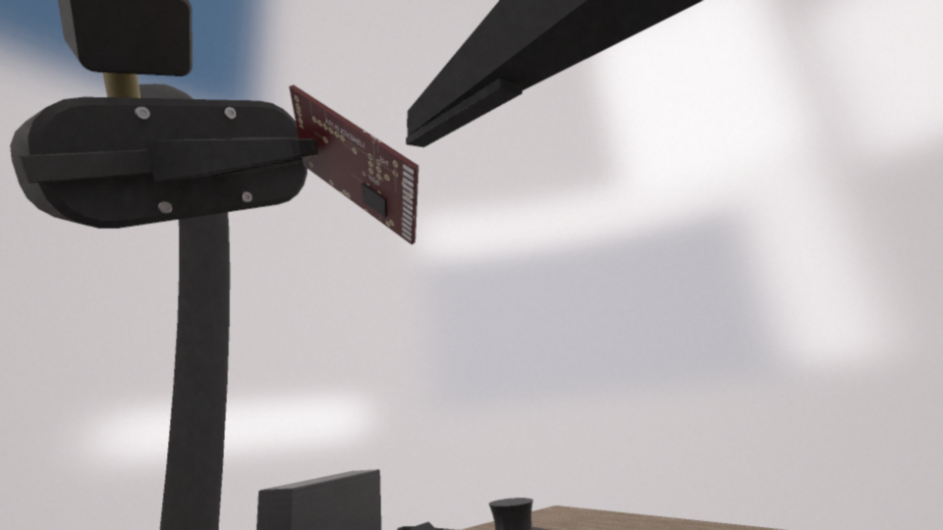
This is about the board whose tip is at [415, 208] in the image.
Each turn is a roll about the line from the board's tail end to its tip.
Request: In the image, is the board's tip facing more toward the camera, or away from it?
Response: Toward
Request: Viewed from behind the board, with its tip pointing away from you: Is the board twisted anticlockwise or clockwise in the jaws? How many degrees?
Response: Clockwise, 18 degrees
